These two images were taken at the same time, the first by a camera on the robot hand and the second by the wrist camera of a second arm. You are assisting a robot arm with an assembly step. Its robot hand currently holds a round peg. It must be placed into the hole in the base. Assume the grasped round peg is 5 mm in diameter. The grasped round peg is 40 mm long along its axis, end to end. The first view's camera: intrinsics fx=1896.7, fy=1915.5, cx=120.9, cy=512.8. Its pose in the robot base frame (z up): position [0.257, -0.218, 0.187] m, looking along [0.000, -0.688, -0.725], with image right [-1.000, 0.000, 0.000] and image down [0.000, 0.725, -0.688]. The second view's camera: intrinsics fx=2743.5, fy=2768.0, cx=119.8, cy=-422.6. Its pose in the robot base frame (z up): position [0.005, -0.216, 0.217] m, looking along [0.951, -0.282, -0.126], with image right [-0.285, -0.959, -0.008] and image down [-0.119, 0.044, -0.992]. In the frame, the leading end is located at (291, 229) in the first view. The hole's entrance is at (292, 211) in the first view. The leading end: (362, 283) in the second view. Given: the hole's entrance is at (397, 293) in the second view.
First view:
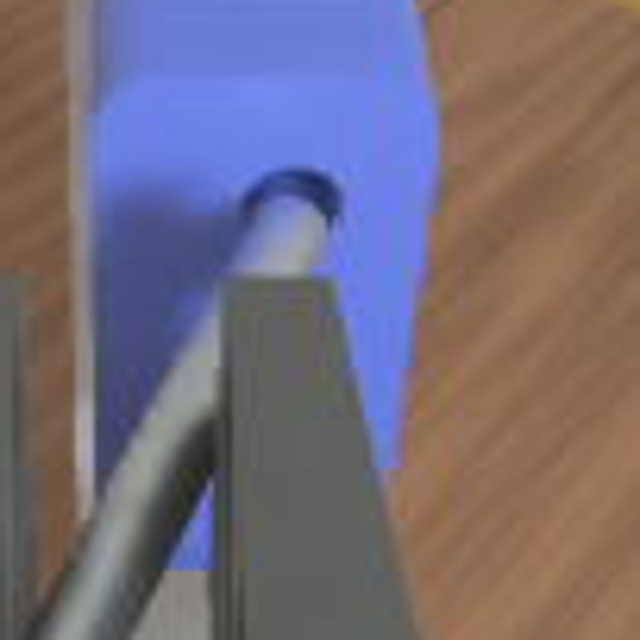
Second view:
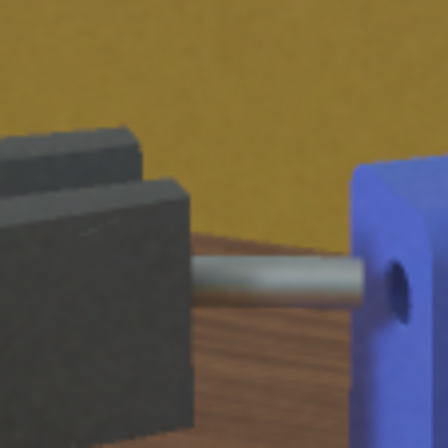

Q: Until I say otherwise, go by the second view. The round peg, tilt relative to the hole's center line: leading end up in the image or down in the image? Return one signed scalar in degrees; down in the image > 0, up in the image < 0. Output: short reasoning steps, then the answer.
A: Leading end at (362, 283)
10 mm back along its center line: (260, 282)
If it were straight, that would be at (266, 295)
The difference has a component of 14.2 px up in the image
At about 10.63 px/mm, that's 14.2 / 10.63 = 1.3 mm
Its back end leans asin(1.3 / 10) = 7° that way, so its leading end points down in the image
So: 7

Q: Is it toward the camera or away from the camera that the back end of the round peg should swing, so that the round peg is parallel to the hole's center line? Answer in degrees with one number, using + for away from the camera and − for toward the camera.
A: -20
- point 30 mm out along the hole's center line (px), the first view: (326, 562)
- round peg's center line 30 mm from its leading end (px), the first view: (112, 571)
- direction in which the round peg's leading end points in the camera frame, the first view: [0.37, -0.68, 0.63]
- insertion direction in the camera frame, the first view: [0.00, -0.73, 0.69]
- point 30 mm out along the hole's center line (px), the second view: (106, 330)
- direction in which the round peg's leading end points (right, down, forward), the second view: [1.00, -0.01, -0.09]
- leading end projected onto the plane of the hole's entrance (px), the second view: (396, 279)
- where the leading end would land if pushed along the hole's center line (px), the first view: (287, 194)
